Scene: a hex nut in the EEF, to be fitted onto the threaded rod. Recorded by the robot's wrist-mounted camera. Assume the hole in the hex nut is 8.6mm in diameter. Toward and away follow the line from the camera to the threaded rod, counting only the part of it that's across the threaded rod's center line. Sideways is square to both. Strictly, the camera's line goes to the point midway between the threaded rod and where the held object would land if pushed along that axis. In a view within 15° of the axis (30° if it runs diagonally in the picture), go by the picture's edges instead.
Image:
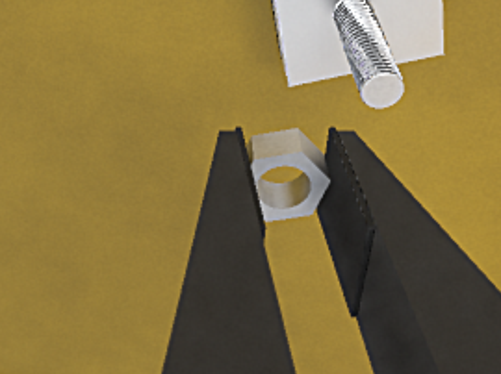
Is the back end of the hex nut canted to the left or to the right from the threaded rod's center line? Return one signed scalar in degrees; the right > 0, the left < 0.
-3

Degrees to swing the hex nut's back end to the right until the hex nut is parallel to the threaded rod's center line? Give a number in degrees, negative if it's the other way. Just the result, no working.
3

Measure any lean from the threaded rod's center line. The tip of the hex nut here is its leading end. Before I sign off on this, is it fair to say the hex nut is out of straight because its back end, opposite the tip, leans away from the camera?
No

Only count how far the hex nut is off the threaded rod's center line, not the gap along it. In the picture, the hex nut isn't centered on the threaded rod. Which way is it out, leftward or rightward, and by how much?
Leftward, 20 mm
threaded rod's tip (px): x=383, y=91
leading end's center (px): x=280, y=162
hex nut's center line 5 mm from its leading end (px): x=282, y=180
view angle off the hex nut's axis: 37 degrees
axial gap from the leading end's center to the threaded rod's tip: 20 mm
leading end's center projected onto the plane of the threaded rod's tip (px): x=264, y=92
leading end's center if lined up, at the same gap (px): x=409, y=161
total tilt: 5 degrees
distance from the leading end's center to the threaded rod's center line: 21 mm
